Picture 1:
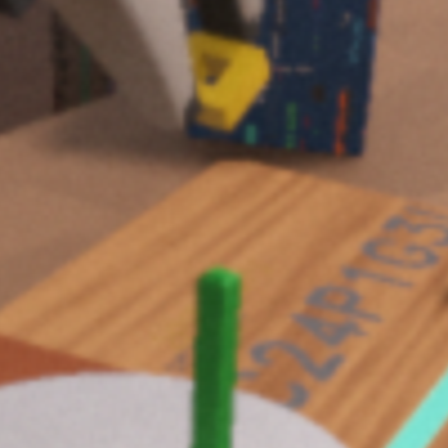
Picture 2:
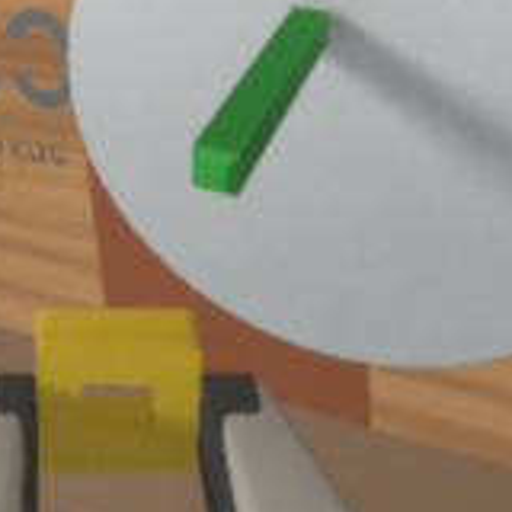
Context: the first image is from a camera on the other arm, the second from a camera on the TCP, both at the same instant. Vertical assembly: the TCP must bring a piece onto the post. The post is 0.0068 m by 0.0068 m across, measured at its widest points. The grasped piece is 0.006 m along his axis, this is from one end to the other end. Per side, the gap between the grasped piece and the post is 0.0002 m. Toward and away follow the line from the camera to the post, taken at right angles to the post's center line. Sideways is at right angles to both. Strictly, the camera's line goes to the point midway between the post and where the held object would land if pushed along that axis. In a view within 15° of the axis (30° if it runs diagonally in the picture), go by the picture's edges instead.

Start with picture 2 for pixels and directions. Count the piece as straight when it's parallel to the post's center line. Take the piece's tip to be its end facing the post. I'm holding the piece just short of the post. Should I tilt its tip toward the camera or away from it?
Toward the camera.
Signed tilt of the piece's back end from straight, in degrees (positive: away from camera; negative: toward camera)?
-11.8°
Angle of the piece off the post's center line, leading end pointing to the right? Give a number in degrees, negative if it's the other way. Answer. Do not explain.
-25.5
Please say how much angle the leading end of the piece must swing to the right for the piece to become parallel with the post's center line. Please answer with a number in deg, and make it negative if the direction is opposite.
25.5
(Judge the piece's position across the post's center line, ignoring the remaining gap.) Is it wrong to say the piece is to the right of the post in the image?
No
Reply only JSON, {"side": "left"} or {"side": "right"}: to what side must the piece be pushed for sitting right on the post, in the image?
{"side": "left"}
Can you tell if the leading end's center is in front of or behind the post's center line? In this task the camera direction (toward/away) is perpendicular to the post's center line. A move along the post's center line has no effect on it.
behind
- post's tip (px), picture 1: (219,270)
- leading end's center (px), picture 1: (214,93)
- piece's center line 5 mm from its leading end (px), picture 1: (208,72)
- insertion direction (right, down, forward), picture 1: [-0.11, 0.83, 0.55]
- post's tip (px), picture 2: (211,175)
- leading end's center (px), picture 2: (114,368)
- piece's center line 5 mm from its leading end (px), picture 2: (117,406)
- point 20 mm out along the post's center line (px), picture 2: (157,258)
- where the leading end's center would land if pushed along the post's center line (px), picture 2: (223,191)
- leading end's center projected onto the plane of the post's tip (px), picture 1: (206,271)
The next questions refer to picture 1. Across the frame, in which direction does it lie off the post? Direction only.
left
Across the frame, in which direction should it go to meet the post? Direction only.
right
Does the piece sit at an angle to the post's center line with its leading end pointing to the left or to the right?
right
